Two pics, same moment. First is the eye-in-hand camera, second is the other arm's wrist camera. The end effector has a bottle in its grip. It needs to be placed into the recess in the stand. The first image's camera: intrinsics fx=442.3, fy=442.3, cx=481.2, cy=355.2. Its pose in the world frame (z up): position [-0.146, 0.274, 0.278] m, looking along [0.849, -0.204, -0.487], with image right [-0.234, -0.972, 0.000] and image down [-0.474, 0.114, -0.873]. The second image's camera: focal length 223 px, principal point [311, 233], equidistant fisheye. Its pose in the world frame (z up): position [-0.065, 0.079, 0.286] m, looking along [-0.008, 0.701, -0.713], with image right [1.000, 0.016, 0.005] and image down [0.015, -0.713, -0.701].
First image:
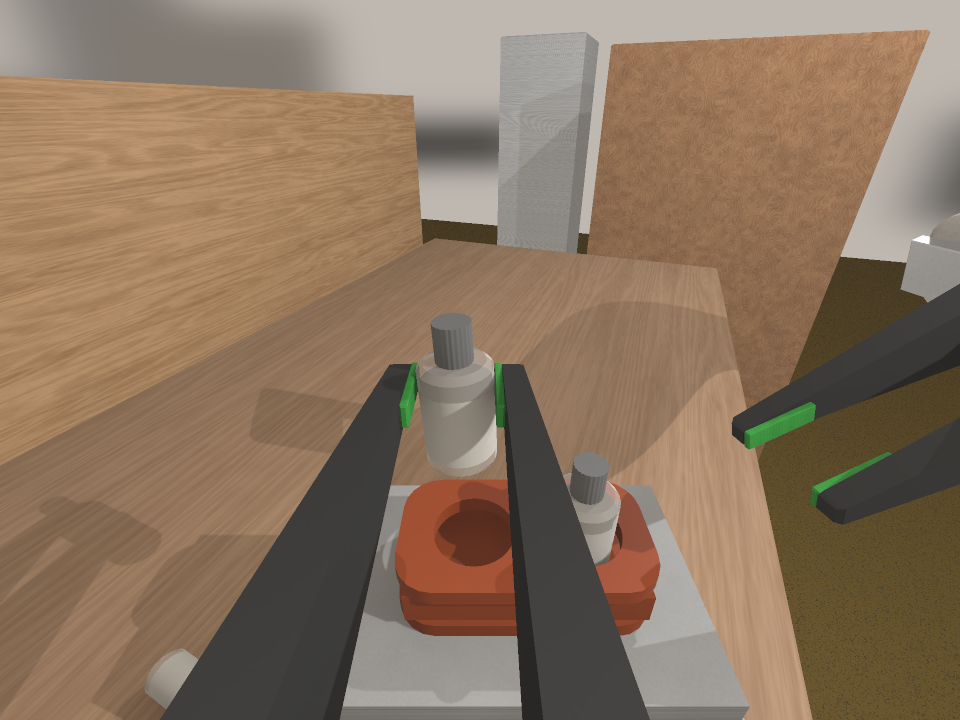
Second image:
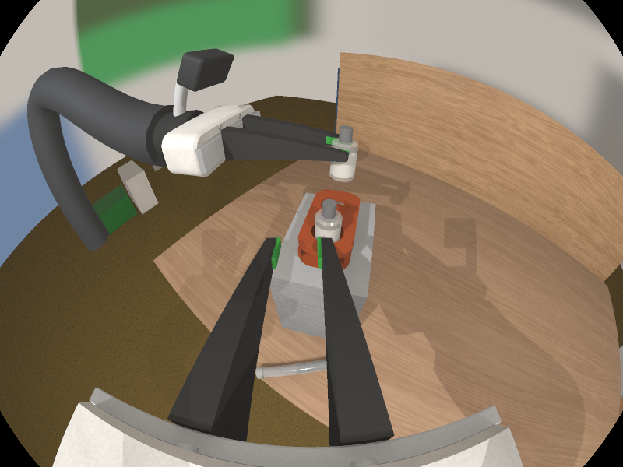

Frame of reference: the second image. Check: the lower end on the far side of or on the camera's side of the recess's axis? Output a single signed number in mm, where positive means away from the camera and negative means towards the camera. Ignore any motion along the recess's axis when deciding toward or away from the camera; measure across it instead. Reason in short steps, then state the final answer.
The second image: lower end at [341, 177], recess at [335, 205]
The first image: lower end at [462, 456], recess at [474, 529]
Let g be the gap along the axis, d the offset away from the second image's camera, and s the offset to the right in the second image
s ≈ 3.8 mm
In the second image it looks 26.1 mm out along the axis: 0.79 g + 0.61 d - 0.01 s = 26.1
In the first image it looks -3.5 mm across the axis (right is positive): -1.0 d - 0.08 s = -3.5
Solving: g = 30.6 mm, d = 3.2 mm
Answer: 3.2
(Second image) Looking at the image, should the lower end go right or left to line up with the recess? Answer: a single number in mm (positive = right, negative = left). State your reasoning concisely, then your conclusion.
Lower end at [341, 177], recess at [335, 205]
Gap along the axis ≈ 30.6 mm
Pushed straight in, it lands at [339, 203]
Its miss has a component of 3.8 px right
Scale that way ≈ 1.01 px/mm
Offset = 3.8 / 1.01 = 3.8 mm
Answer: -3.8
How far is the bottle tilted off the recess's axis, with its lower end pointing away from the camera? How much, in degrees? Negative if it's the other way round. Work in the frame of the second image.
-2
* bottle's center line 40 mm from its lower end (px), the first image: [453, 346]
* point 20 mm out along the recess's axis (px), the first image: [473, 488]
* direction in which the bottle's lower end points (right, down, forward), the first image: [0.04, 0.87, 0.49]
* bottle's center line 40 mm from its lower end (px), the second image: [345, 136]
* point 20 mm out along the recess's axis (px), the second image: [336, 188]
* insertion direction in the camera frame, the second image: [0.00, 0.70, 0.71]
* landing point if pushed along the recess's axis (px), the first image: [464, 521]
